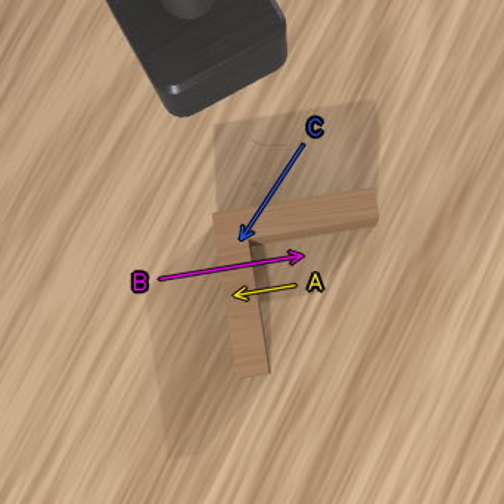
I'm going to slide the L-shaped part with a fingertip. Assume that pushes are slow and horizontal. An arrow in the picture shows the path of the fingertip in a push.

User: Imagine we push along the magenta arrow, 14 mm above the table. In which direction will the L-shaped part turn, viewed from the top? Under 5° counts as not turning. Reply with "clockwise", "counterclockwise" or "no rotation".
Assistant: no rotation
